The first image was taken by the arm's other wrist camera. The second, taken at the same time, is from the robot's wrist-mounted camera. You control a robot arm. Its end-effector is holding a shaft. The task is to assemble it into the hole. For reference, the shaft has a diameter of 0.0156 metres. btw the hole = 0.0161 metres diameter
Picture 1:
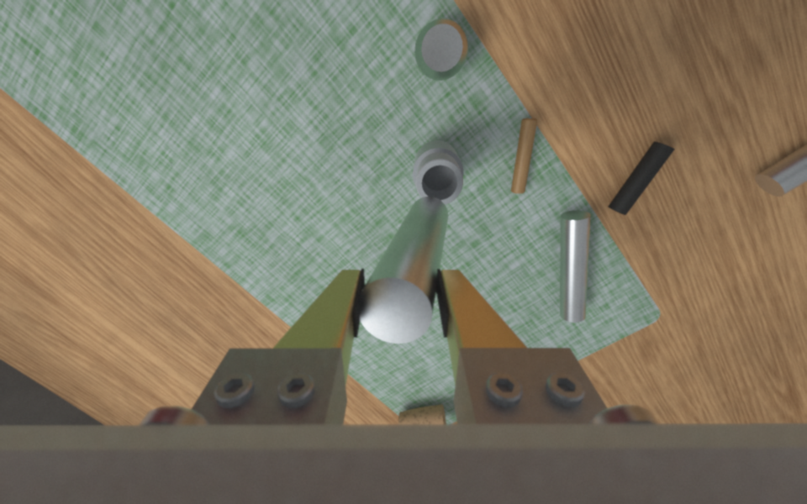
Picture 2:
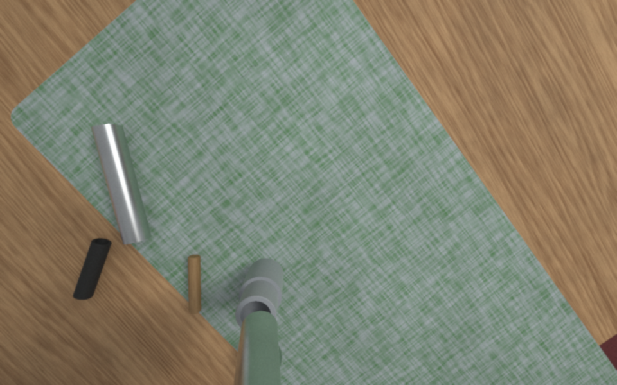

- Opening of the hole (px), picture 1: x=439, y=183
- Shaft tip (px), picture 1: x=428, y=215
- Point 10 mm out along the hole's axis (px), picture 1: x=440, y=189
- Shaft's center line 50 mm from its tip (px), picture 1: x=410, y=266
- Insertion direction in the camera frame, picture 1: [0.06, -0.44, 0.90]
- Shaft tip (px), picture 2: x=259, y=326
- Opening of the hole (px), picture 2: x=255, y=315
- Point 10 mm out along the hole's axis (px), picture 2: x=252, y=327
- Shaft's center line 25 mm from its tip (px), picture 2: x=257, y=378
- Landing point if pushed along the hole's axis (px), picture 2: x=264, y=300
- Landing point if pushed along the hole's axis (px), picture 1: x=428, y=200

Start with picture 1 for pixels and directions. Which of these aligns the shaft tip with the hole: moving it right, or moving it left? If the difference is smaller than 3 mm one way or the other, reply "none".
Right

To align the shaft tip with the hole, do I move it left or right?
Right

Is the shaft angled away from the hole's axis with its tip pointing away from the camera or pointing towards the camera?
Away

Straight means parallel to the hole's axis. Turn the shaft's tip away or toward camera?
toward

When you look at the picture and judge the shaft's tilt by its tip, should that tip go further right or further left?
The tip should go further left.

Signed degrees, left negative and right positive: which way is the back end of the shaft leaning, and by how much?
-6°

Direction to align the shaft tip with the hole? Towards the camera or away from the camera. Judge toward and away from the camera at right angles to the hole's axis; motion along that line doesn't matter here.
Towards

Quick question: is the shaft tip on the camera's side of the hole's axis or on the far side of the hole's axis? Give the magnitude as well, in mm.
Far side, 7.4 mm

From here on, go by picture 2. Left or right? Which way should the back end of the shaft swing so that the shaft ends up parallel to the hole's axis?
Left

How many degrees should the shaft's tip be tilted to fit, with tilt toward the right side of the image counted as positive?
7°
